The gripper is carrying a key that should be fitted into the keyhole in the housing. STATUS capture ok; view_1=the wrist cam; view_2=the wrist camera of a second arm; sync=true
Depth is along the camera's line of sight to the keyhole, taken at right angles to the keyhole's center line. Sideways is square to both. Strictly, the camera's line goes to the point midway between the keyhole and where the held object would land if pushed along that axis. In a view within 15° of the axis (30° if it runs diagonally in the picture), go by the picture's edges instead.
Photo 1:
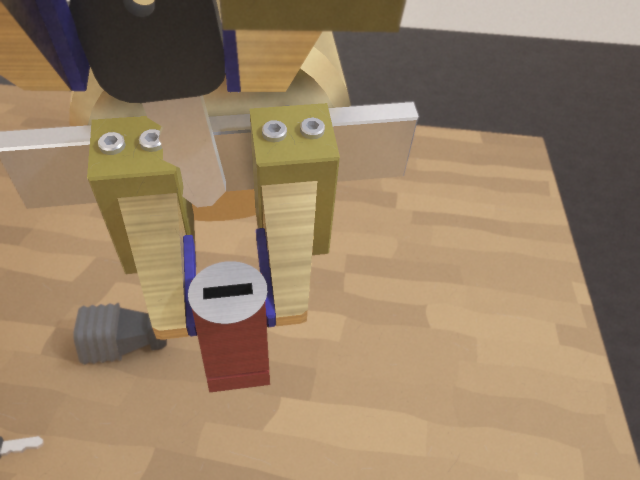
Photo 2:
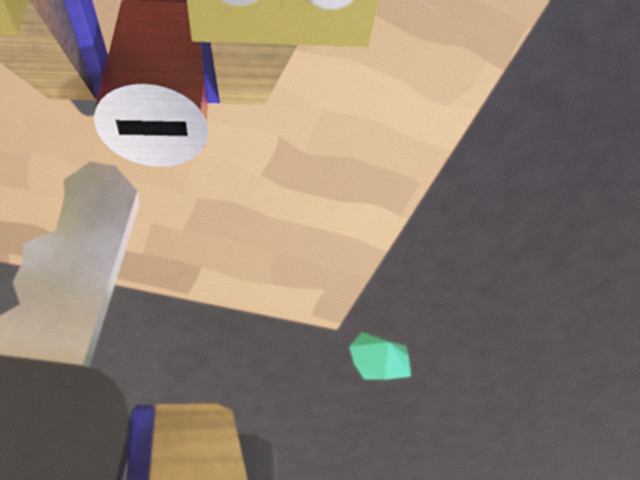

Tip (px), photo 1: (204, 201)
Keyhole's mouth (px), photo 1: (227, 291)
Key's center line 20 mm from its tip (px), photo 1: (176, 109)
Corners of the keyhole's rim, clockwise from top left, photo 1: (202, 288), (251, 282), (253, 294), (203, 299)
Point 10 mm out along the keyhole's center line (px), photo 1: (223, 256)
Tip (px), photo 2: (103, 170)
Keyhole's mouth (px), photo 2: (152, 128)
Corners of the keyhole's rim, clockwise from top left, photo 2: (114, 119), (186, 121), (188, 136), (118, 134)
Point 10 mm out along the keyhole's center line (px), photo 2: (143, 183)
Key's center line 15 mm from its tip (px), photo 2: (60, 288)
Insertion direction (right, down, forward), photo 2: [-0.05, -0.80, 0.59]
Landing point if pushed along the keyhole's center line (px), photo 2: (123, 77)
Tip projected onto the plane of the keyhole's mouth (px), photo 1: (213, 259)
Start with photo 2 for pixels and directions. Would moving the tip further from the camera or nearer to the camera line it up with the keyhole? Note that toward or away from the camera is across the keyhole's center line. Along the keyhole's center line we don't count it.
Further
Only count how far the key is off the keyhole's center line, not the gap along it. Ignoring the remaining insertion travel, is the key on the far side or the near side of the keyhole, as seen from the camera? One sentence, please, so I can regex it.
It is on the near side.
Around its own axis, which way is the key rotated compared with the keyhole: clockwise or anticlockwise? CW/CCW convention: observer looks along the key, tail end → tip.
Clockwise
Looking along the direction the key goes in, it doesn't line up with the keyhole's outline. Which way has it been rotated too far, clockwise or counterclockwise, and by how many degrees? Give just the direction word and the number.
clockwise 5
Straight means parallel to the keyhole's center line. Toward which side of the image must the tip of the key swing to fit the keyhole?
Left
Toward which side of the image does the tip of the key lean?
Right
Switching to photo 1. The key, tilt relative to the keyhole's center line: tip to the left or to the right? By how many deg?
6 deg right
